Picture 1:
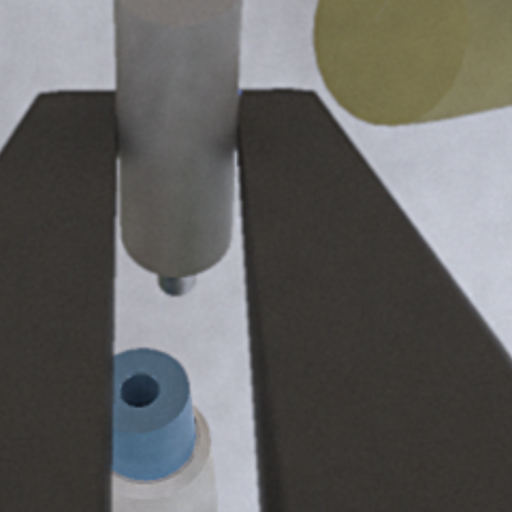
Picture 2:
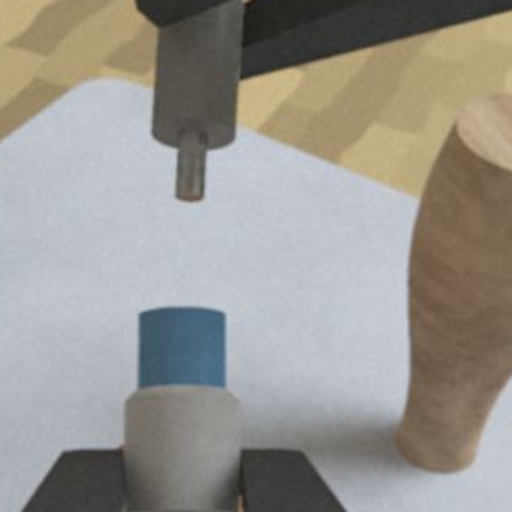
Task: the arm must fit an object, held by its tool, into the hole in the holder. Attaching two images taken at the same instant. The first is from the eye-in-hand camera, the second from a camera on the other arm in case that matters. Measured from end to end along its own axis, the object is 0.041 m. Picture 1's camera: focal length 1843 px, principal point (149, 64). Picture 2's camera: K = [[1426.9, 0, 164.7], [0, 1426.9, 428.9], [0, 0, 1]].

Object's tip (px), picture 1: (176, 281)
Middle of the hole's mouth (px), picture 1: (139, 389)
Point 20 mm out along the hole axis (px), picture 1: (120, 269)
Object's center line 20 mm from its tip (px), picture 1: (176, 148)
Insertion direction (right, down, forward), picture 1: [0.09, 0.69, 0.72]
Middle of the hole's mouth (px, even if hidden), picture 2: (181, 315)
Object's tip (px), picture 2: (189, 197)
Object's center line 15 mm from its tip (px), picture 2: (196, 80)
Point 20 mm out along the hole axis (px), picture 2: (181, 147)
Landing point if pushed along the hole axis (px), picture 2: (189, 324)
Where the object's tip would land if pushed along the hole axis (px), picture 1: (187, 373)

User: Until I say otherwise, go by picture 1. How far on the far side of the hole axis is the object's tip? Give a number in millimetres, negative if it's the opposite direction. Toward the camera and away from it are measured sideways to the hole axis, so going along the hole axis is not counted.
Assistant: +1

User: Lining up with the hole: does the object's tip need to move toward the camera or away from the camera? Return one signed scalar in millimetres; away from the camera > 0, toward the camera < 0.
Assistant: -1

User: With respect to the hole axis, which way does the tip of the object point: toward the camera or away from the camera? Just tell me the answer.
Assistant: Away

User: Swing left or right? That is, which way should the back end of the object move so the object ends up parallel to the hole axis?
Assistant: Left
